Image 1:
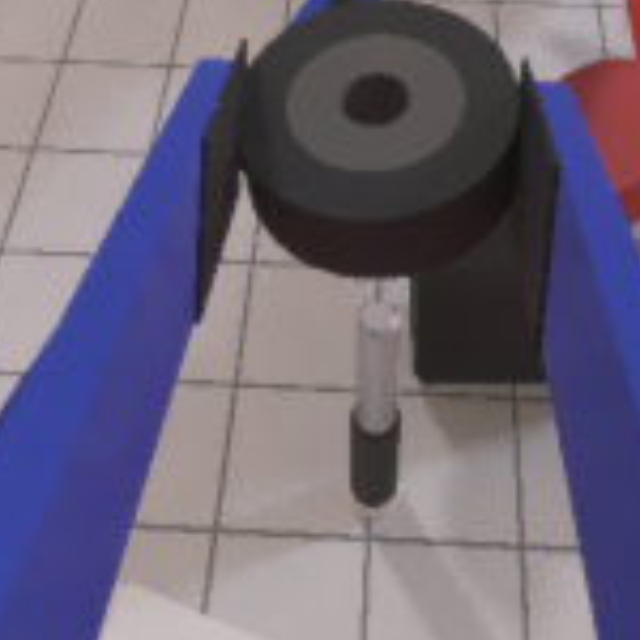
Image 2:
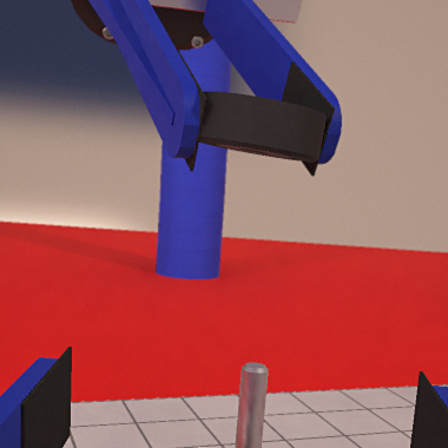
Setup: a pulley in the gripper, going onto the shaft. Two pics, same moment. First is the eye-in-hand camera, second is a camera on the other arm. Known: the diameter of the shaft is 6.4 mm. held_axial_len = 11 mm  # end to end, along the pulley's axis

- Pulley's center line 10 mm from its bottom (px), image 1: (375, 105)
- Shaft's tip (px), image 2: (255, 365)
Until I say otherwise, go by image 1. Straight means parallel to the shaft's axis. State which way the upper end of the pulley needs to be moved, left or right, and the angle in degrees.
Right, 6 degrees
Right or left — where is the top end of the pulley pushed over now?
It is pushed over to the left.
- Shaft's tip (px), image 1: (378, 316)
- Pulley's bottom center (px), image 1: (383, 163)
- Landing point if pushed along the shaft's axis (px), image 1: (377, 387)
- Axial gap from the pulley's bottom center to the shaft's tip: 50.1 mm
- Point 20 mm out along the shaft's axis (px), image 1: (380, 236)
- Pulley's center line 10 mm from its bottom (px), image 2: (261, 109)
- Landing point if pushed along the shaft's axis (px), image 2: (237, 352)
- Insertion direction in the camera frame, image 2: [-0.08, 0.99, 0.13]
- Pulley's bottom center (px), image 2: (254, 151)
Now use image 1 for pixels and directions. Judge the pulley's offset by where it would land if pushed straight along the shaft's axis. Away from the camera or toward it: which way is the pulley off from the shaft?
toward
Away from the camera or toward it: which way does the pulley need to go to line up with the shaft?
away
